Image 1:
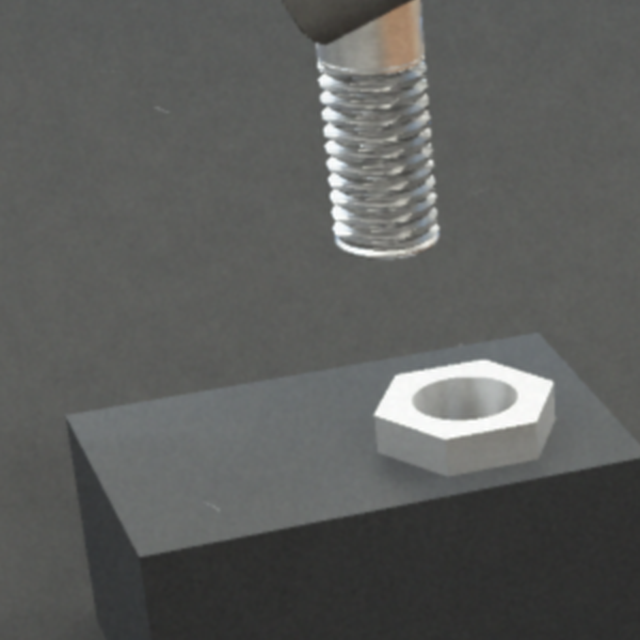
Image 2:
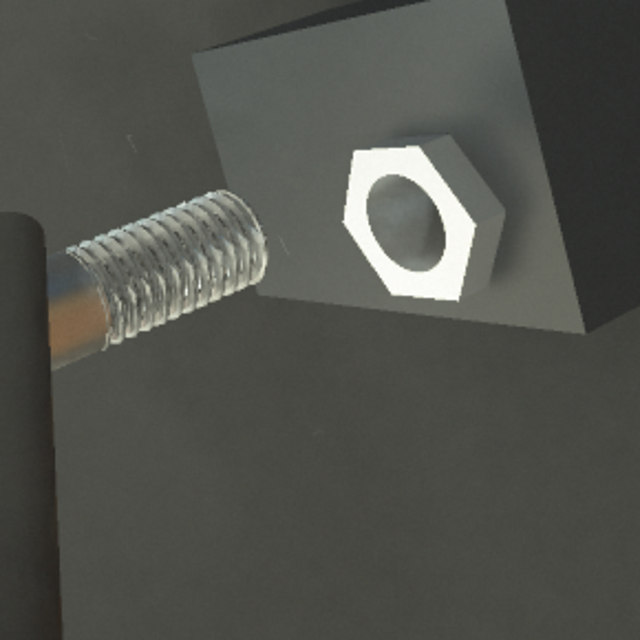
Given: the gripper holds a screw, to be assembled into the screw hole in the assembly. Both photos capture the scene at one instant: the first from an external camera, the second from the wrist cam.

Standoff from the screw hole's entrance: 2.52 cm
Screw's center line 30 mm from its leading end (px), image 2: (76, 302)
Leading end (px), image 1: (387, 241)
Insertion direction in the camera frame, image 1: [-0.03, 0.87, 0.49]
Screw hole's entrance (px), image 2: (404, 223)
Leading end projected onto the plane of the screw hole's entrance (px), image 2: (358, 185)

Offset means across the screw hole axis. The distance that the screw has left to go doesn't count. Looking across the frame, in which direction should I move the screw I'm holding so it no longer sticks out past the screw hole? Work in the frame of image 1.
To the right.

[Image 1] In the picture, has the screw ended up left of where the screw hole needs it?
Yes

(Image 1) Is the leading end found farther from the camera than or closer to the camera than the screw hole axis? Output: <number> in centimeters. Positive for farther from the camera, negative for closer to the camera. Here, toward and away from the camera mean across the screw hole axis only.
0.40
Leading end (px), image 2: (238, 235)
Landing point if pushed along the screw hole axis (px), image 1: (400, 391)
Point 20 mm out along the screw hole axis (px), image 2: (308, 265)
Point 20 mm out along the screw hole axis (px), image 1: (456, 279)
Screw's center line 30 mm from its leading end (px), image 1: (370, 50)
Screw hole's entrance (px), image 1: (465, 398)
